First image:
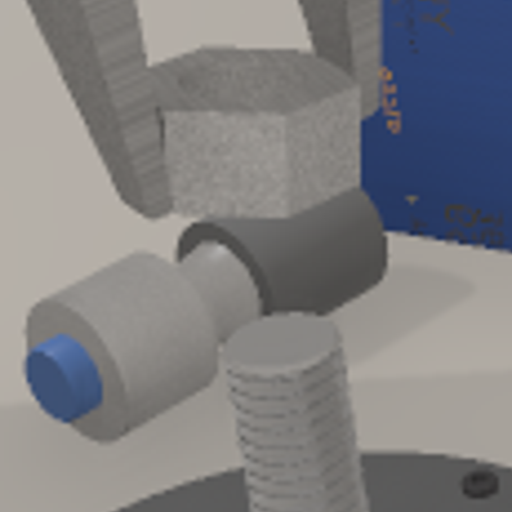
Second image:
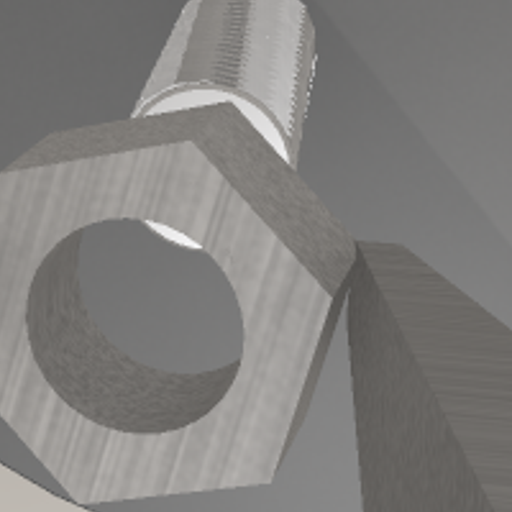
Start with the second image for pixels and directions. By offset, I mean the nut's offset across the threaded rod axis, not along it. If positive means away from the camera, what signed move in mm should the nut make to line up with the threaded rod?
-2.4 mm

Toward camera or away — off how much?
2.4 mm away from the camera.

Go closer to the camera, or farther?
Closer.

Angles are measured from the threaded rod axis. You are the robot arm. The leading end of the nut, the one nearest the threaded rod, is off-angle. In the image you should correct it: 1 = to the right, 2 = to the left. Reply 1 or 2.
2
